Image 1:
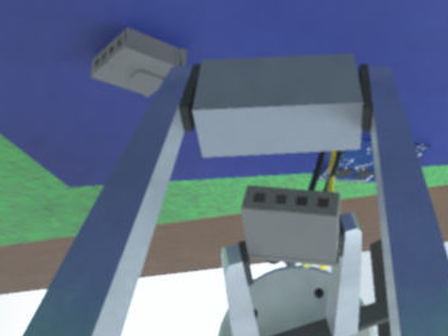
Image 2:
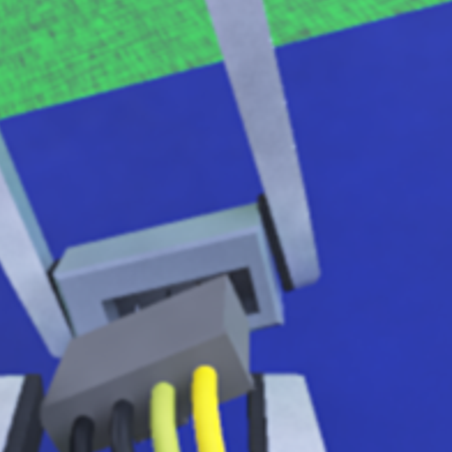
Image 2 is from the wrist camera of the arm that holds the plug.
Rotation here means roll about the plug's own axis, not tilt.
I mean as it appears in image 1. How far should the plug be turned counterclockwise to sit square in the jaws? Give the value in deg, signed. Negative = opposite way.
23.7
